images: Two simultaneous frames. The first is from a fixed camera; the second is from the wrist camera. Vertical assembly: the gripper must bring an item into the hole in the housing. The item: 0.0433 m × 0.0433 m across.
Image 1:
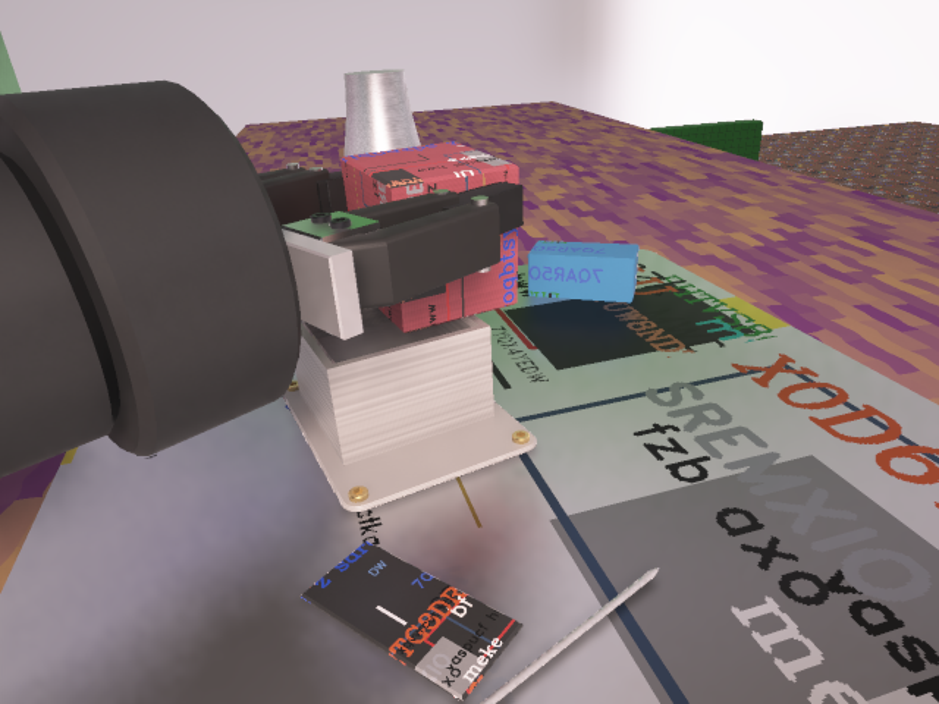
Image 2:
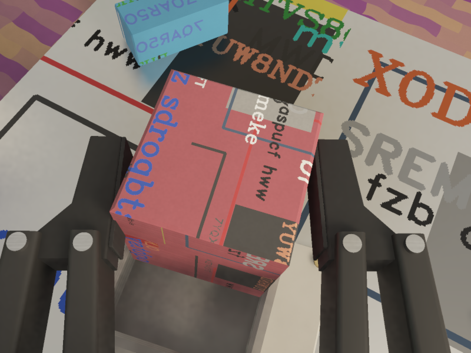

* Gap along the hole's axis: 3.5 mm
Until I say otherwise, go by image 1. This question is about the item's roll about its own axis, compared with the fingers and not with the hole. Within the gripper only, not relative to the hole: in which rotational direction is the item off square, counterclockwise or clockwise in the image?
Clockwise
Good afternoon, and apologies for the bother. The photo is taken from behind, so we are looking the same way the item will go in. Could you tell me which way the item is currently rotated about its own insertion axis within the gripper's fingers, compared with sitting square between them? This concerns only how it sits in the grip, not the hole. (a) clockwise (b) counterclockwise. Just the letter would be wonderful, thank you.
a
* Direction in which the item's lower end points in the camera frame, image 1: [0.02, 0.86, 0.51]
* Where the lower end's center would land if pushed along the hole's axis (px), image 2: (215, 222)
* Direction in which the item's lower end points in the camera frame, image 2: [-0.09, 0.41, 0.91]
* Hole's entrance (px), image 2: (193, 275)
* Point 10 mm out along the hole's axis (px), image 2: (191, 268)
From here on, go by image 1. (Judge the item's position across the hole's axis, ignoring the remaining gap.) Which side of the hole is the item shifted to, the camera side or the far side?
The far side, 6.0 mm.
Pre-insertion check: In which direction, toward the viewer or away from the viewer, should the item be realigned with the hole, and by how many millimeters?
Toward the viewer, 6.0 mm
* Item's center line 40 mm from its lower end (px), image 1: (427, 186)
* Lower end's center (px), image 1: (434, 296)
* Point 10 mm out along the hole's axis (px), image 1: (378, 291)
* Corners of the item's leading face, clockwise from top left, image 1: (359, 289), (457, 267), (513, 304), (405, 333)
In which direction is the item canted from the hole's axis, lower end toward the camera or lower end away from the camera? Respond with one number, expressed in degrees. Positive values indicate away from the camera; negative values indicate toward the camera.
3
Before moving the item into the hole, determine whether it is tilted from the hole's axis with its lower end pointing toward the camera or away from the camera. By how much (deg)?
Away, 3°
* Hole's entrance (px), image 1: (381, 317)
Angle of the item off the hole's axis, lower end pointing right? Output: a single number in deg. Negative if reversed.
-1
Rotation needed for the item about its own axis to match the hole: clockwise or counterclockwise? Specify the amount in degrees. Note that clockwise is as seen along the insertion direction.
Clockwise, 1°
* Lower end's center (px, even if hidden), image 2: (215, 218)
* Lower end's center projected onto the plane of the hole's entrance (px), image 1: (435, 306)
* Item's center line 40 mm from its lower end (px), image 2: (223, 171)
